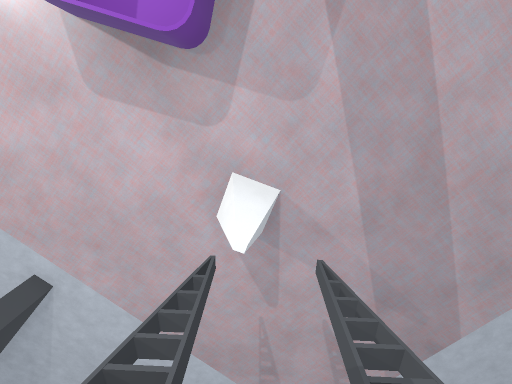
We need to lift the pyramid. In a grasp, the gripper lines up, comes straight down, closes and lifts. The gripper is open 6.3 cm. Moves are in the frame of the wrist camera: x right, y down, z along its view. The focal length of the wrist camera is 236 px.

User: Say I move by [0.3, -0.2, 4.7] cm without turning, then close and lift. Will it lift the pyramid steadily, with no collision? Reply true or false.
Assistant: false

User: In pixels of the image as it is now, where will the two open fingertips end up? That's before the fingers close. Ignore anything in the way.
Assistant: [228, 243] and [304, 246]

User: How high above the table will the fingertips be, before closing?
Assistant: 4.3 cm
